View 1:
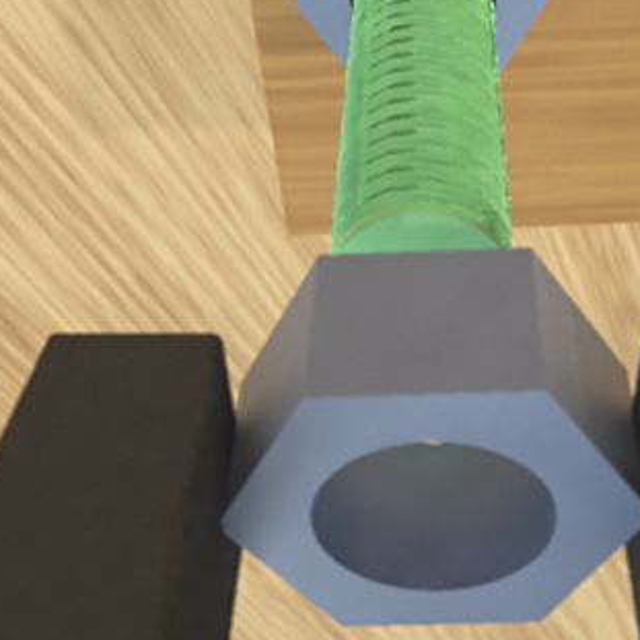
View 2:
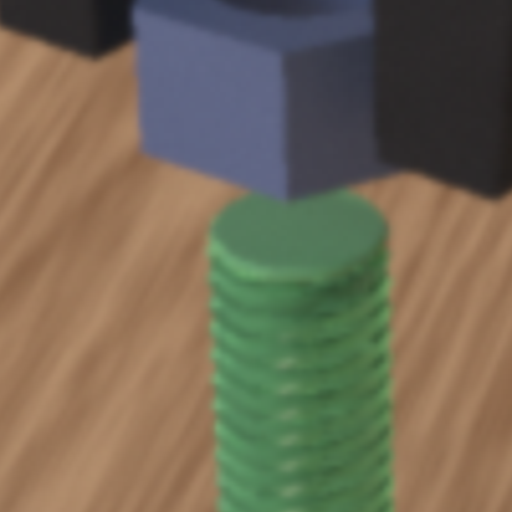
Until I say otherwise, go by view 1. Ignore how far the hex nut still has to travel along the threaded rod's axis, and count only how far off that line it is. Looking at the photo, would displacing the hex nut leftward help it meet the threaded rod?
Yes
